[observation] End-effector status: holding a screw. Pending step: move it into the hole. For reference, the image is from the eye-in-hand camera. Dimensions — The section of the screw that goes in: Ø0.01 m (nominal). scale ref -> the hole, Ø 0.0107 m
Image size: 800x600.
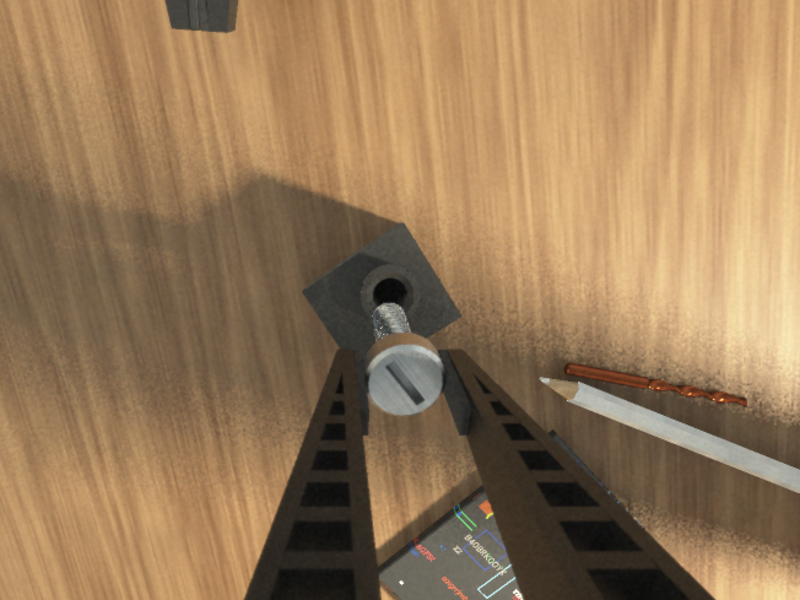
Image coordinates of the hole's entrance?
(390, 296)
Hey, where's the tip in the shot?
(388, 317)
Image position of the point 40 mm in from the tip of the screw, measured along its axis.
(405, 381)
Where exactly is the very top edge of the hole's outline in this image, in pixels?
(390, 278)
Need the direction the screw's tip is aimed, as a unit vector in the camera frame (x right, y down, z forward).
[0.00, -0.46, 0.89]
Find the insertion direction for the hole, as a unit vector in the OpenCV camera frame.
[0.07, -0.26, 0.96]
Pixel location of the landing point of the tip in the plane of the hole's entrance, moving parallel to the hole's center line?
(387, 312)
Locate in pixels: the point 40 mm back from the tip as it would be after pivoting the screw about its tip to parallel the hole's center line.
(393, 345)
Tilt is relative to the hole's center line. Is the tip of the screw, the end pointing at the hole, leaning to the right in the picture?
No
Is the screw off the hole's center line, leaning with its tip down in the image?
No
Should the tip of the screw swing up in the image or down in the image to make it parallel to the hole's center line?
Down
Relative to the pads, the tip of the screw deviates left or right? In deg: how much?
0°
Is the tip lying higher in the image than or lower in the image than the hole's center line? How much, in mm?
Lower, 5.2 mm
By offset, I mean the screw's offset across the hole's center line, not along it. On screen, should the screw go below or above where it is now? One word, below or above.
above
